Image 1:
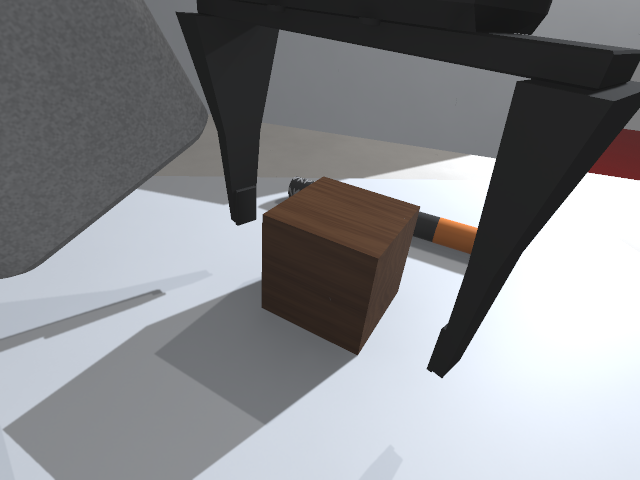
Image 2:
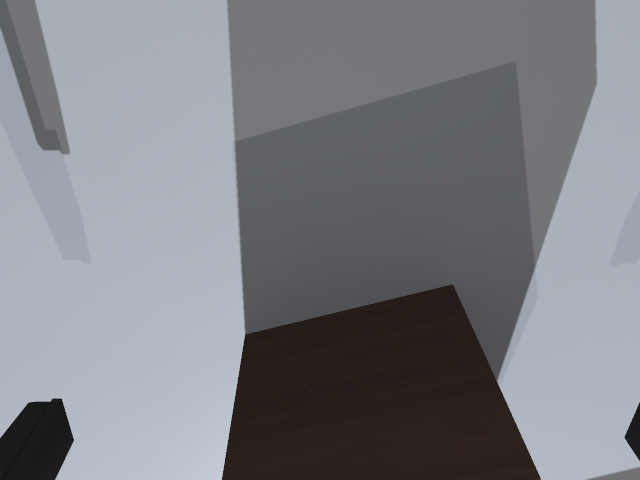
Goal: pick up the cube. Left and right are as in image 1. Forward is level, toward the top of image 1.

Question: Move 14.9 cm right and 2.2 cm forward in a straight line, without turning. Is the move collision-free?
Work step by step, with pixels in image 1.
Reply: Path of the gripper's tip: (322, 278) to (636, 271)
Height above the table: 2.6 cm to 2.6 cm
After 3.0 cm, a finger hits the cube at (318, 188).
Answer: No
